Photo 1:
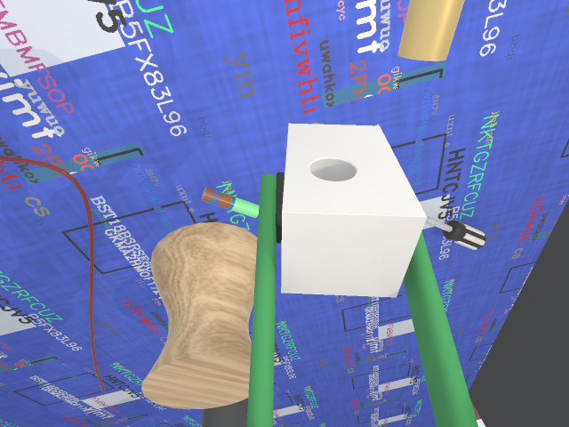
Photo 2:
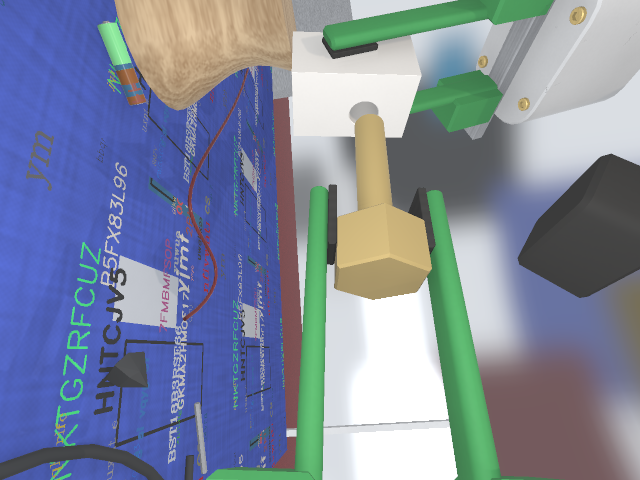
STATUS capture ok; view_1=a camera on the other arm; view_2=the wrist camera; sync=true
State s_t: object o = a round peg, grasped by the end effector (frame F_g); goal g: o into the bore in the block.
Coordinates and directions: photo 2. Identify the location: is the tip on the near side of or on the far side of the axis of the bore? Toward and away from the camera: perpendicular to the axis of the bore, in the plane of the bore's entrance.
Near side

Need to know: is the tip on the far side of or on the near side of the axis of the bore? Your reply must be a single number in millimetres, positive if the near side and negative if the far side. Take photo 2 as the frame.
13.3

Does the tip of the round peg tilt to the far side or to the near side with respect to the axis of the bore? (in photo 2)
Far side

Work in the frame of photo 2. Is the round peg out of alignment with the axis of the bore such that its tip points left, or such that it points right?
Right

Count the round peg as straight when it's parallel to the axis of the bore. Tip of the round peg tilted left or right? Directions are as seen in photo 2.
Right

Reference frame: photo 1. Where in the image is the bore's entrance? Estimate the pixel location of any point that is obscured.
(332, 168)

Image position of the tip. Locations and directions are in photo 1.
(421, 57)

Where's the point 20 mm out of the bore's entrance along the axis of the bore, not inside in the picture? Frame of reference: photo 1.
(345, 64)

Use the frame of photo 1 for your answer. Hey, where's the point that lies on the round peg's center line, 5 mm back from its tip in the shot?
(430, 23)

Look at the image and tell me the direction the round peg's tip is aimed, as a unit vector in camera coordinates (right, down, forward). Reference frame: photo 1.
[-0.04, 0.82, 0.58]

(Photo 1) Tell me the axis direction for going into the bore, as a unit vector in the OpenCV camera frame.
[-0.01, 0.79, 0.62]

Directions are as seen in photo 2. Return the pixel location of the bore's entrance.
(363, 114)

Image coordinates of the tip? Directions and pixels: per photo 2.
(369, 126)

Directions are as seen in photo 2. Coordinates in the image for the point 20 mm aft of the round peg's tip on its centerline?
(373, 181)

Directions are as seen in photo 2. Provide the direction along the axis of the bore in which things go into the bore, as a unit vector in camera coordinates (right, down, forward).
[-0.02, -0.86, 0.51]

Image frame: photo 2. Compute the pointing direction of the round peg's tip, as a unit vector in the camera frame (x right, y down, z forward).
[0.03, -0.84, 0.53]

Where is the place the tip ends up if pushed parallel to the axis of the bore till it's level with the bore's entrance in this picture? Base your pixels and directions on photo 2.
(362, 78)

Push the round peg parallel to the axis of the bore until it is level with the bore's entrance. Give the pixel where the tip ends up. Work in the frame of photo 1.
(393, 164)

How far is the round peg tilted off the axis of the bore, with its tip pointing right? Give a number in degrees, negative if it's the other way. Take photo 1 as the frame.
-1

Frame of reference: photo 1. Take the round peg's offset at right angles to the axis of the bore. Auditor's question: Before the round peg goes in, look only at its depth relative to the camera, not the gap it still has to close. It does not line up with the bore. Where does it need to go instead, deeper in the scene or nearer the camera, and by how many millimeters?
Nearer the camera, 5.5 mm
